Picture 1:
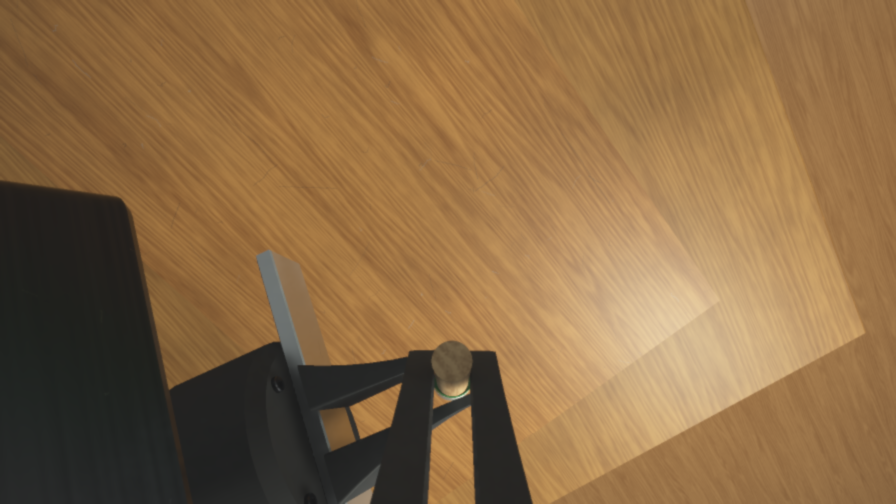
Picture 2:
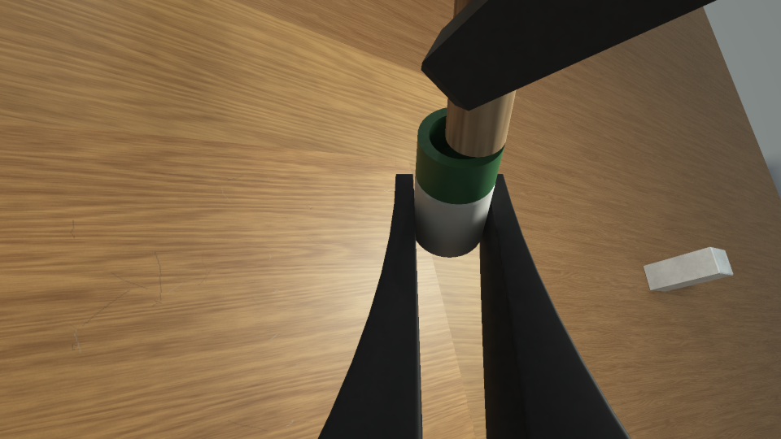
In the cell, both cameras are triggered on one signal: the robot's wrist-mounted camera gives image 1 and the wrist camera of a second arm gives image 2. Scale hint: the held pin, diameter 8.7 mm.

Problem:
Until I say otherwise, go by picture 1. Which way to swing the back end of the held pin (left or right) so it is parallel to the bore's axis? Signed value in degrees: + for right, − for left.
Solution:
1
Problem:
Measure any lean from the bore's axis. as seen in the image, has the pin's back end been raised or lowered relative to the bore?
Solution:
it's been raised.
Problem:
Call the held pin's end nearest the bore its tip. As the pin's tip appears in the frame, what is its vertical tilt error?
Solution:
Tip tilted down
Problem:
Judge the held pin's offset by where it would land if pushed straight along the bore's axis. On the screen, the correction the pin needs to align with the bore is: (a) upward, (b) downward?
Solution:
(a) upward
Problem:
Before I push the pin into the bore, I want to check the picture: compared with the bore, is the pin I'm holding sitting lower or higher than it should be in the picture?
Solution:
lower
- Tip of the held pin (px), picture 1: (452, 379)
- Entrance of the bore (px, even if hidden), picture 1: (452, 372)
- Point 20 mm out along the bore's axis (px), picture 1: (454, 363)
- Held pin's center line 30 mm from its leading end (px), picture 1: (452, 362)
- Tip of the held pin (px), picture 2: (475, 135)
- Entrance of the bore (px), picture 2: (461, 135)
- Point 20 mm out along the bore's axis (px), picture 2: (480, 9)
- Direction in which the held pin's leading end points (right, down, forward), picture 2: [0.04, 0.59, 0.81]
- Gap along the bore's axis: 1.0 mm
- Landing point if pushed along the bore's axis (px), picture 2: (474, 139)
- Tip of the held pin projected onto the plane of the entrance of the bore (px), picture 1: (452, 380)
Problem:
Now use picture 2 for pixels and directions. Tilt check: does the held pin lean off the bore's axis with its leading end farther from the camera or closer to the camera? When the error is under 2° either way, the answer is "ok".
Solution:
ok
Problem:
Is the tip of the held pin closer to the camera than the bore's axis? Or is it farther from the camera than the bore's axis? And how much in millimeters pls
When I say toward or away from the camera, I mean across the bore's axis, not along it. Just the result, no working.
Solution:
Closer, 0.4 mm
